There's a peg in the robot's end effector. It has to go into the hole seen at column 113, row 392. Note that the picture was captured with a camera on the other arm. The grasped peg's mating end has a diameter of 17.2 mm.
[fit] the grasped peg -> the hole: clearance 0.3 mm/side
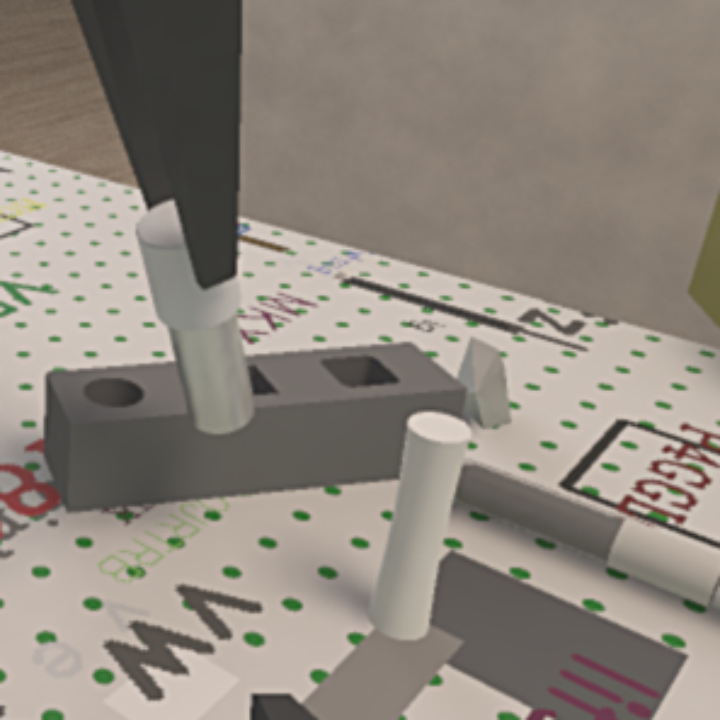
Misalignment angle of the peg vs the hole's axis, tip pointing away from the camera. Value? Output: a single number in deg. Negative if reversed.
14.2
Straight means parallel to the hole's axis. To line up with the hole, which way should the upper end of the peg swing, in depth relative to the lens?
Away from the lens
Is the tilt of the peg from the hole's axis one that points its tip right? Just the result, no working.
yes
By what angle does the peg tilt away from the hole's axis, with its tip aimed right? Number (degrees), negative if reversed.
14.2
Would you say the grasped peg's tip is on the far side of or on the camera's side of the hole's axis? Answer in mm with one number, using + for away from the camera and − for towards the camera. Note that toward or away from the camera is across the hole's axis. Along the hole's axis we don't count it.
-23.2
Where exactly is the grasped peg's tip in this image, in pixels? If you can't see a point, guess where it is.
(222, 412)
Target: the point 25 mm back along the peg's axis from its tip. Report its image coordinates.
(206, 341)
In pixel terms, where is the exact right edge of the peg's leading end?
(251, 410)
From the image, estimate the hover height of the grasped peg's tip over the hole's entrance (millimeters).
9.8
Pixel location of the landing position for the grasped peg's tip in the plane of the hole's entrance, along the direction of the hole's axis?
(218, 444)
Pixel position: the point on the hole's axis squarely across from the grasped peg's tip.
(115, 362)
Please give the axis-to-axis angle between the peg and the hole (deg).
20.0
